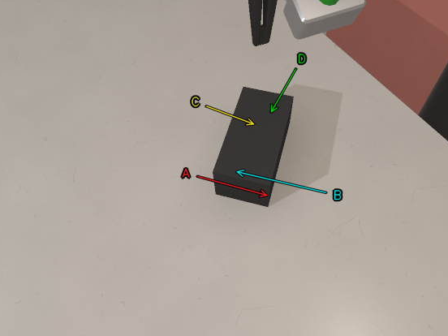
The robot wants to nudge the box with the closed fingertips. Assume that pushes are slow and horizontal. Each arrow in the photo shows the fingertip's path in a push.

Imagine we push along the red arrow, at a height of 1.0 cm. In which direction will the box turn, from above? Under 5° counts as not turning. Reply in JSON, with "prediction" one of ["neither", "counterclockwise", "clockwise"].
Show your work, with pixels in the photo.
The push goes from (197, 176) to (266, 195).
In the photo, it goes mostly right.
The center of mass is at (255, 144). Projected to the push's height, it's at (254, 150).
The push's line passes below the center of mass.
Pushing right, below the center of mass, turns it counterclockwise.
Answer: {"prediction": "counterclockwise"}
